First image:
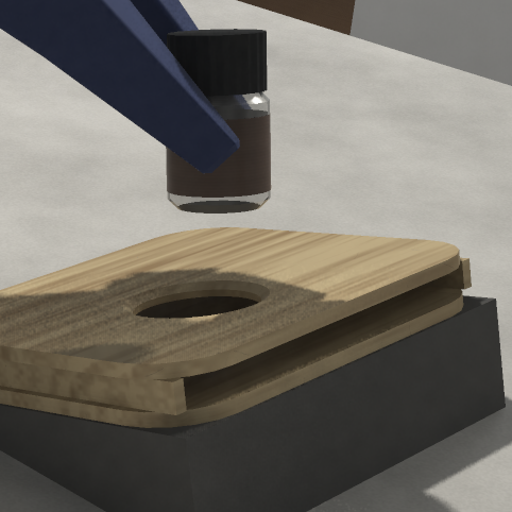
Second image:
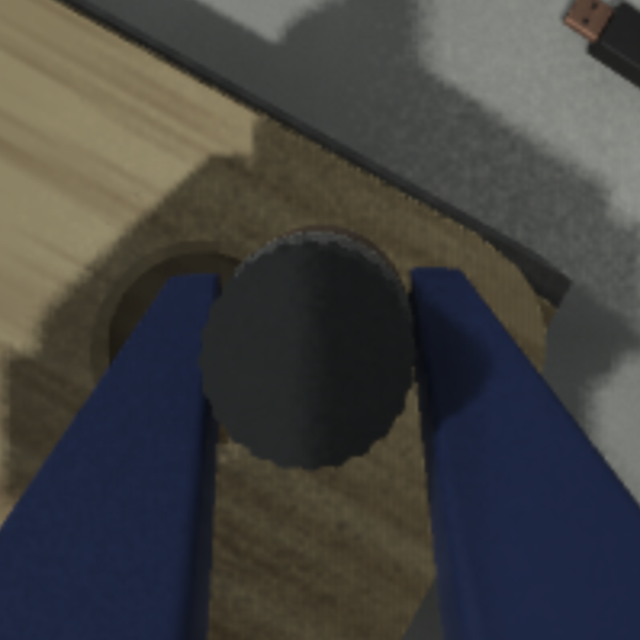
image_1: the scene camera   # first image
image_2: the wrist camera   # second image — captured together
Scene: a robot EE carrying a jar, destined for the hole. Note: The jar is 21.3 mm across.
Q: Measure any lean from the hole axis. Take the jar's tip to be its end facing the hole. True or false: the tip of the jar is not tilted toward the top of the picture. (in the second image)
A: True

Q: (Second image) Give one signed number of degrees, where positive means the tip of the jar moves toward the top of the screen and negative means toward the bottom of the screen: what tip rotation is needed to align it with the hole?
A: 5

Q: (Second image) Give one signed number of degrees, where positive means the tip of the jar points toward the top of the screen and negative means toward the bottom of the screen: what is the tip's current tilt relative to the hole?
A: -5

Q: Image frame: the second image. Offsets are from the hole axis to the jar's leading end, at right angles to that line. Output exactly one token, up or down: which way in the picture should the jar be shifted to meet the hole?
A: down

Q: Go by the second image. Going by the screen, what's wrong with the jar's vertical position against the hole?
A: It's high

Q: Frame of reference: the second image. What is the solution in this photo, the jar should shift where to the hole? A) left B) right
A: A

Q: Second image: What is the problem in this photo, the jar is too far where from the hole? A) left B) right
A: B

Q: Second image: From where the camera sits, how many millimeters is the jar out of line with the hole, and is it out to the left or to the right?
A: 17.4 mm, to the right

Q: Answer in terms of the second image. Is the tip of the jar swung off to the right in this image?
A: Yes.
